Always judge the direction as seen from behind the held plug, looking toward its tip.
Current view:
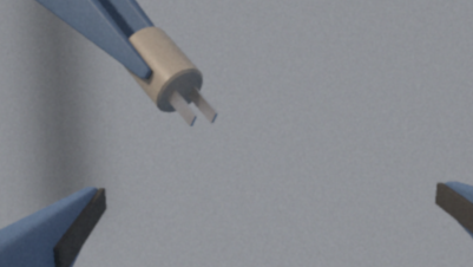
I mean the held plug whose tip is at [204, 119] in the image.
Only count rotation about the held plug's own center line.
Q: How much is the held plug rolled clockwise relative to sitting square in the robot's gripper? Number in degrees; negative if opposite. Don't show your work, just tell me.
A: 15

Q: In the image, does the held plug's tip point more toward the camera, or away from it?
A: toward

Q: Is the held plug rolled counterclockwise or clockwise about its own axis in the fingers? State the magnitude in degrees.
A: clockwise, 15°
